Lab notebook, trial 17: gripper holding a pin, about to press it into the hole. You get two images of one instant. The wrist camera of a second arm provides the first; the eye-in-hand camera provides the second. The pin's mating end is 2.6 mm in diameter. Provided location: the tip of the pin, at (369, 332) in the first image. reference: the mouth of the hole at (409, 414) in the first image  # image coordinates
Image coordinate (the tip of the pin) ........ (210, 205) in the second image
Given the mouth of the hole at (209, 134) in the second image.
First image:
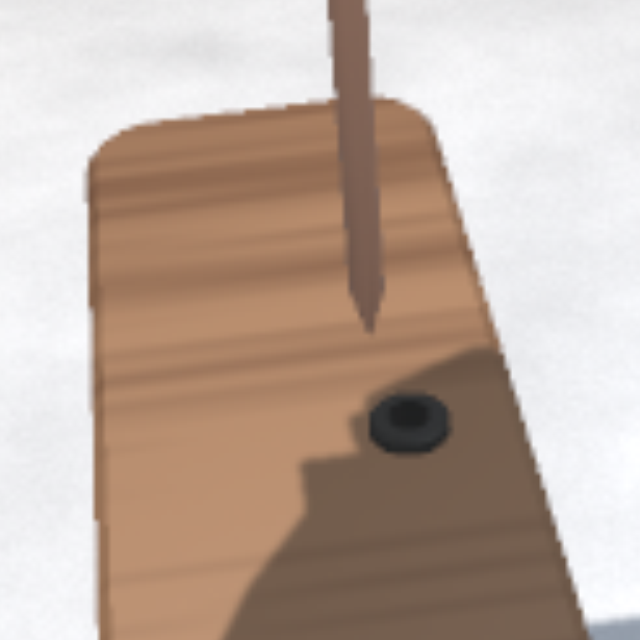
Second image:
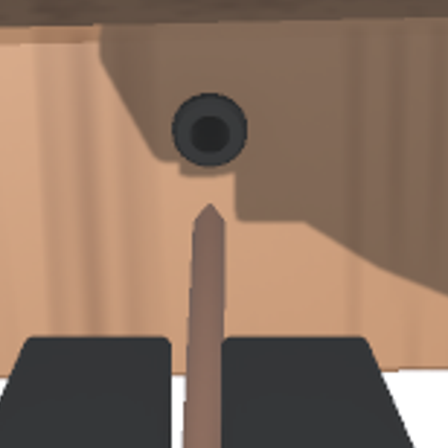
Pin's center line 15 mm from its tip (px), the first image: (358, 161)
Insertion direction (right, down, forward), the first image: [0.06, 0.74, 0.67]
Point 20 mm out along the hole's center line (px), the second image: (211, 239)
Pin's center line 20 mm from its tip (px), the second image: (206, 324)
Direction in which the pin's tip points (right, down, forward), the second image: [0.02, -0.35, 0.94]
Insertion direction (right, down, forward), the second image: [0.00, -0.36, 0.93]
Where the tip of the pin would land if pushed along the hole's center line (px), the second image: (209, 162)
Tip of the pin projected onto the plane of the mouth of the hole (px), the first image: (376, 418)

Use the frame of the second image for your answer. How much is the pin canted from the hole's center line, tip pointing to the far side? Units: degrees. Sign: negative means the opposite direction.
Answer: 0

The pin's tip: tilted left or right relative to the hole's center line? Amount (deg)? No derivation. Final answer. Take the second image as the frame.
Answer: 1° right
